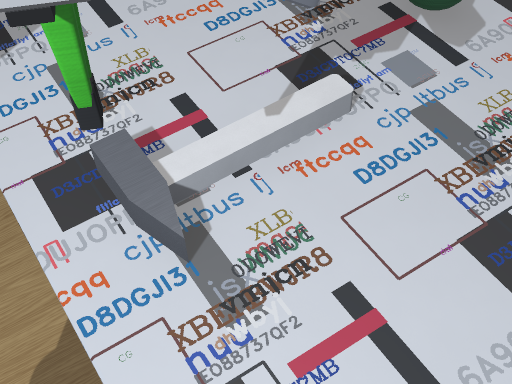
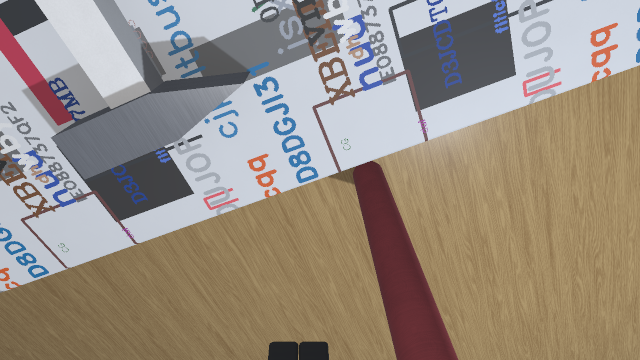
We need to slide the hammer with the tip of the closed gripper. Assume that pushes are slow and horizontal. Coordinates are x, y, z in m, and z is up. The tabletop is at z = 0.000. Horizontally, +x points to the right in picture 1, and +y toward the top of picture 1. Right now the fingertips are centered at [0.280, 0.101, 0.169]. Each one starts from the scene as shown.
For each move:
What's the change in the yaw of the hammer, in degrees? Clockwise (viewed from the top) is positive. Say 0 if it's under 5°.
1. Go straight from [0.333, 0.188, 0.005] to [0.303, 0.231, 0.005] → -31
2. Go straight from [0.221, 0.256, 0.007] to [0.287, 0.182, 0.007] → 0
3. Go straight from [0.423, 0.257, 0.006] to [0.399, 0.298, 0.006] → -13
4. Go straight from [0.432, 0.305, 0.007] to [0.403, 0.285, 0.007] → 0
